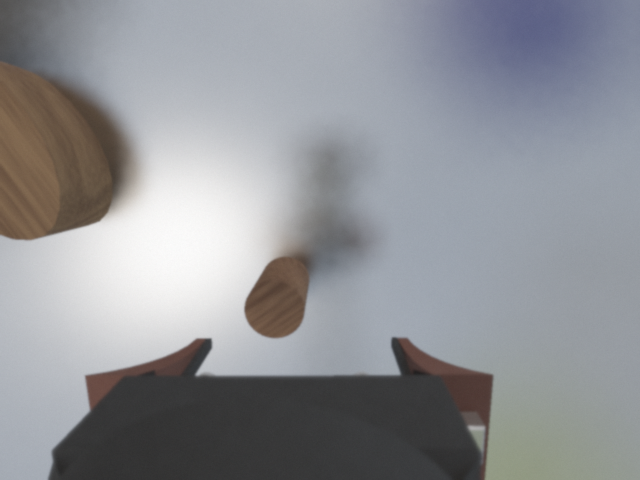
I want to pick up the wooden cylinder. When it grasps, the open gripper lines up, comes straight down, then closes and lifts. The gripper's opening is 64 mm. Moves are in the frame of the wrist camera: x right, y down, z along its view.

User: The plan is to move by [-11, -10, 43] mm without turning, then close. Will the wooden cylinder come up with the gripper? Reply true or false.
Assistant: true

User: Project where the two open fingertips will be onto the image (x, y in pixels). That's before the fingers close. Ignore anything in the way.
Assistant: [216, 296] and [351, 296]

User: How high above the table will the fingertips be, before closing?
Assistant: 26 mm
